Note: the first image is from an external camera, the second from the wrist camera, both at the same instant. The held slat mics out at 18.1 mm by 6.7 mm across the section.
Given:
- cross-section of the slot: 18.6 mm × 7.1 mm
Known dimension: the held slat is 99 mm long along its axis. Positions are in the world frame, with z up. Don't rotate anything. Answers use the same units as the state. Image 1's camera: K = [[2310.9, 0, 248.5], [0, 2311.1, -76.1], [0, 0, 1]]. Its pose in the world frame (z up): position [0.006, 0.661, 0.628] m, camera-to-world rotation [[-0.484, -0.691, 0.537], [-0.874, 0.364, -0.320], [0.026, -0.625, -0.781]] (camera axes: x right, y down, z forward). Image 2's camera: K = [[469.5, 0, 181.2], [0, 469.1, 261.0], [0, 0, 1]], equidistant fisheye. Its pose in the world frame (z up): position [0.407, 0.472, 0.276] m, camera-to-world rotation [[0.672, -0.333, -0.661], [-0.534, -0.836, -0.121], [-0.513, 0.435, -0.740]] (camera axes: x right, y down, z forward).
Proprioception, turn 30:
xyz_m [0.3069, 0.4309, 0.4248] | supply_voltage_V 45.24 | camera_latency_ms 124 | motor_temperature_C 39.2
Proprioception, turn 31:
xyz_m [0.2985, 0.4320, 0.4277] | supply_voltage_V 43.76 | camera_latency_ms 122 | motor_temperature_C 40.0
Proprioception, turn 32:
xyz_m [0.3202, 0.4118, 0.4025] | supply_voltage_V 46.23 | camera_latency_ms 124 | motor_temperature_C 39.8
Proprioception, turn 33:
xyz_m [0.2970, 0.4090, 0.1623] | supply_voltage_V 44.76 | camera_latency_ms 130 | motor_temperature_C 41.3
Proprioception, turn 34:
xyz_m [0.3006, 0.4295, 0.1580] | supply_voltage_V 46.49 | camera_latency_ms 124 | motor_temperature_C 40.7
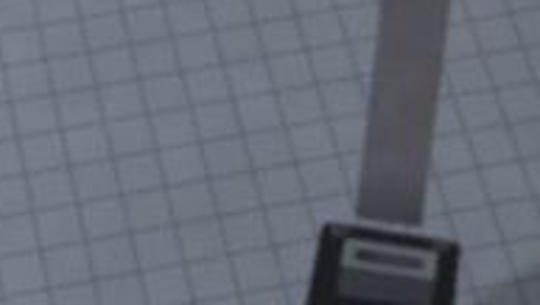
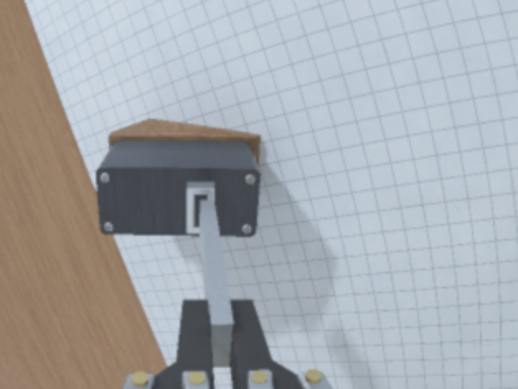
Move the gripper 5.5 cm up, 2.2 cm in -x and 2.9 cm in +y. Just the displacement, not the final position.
[-0.0220, 0.0290, 0.0550]
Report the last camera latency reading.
124 ms
